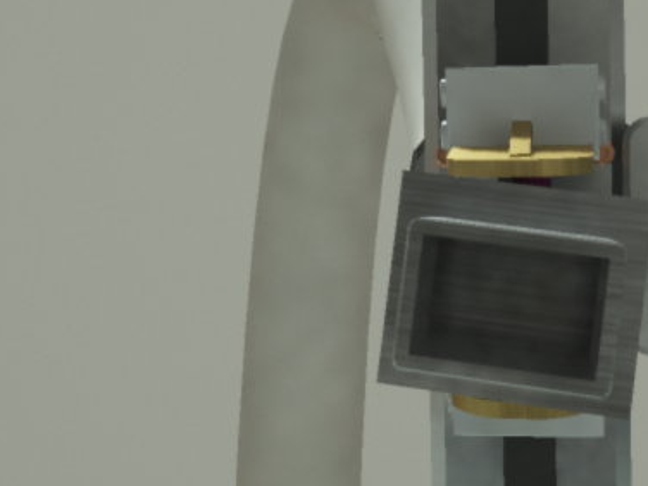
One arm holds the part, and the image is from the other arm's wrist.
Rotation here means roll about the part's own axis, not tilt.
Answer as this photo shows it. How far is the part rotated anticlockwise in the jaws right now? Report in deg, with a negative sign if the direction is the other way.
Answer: -8
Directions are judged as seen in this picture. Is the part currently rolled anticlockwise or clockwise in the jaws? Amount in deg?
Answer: 8 deg clockwise
